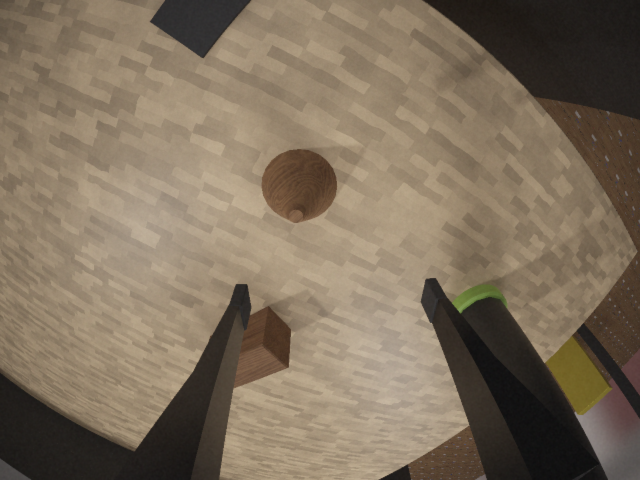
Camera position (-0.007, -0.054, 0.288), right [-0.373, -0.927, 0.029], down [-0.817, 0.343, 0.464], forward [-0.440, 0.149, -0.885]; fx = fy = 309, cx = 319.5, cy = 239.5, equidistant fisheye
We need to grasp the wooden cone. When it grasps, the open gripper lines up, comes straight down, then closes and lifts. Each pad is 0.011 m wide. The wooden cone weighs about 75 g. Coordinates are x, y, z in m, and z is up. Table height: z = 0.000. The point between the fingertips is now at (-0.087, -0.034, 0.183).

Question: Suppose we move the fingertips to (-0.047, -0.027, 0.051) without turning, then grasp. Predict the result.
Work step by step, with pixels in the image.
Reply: Open fingertips: (248, 153) and (347, 151)
Their height above the table: 0.051 m
Way in: clear.
Between the pads: nothing. They close 0.024 m to the side of it.
Answer: The fingers miss it, and close on air.
